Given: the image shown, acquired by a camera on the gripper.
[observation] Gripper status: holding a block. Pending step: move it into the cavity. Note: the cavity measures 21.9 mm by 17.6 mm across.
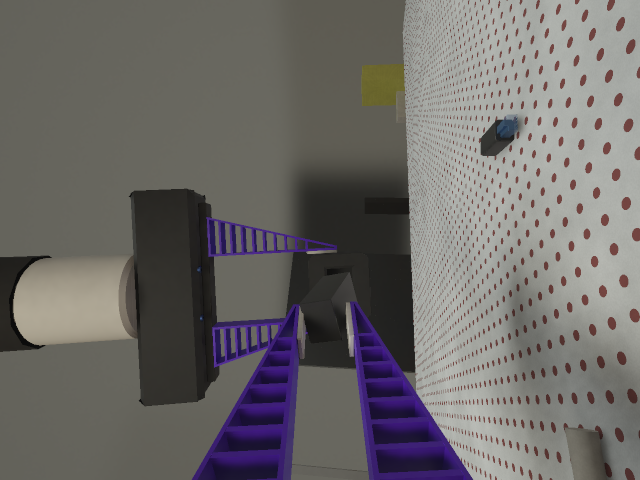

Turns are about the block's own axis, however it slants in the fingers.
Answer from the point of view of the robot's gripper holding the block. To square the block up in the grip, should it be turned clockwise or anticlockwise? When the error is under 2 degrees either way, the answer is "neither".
clockwise

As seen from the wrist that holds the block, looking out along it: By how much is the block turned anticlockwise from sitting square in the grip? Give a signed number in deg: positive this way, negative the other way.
+12
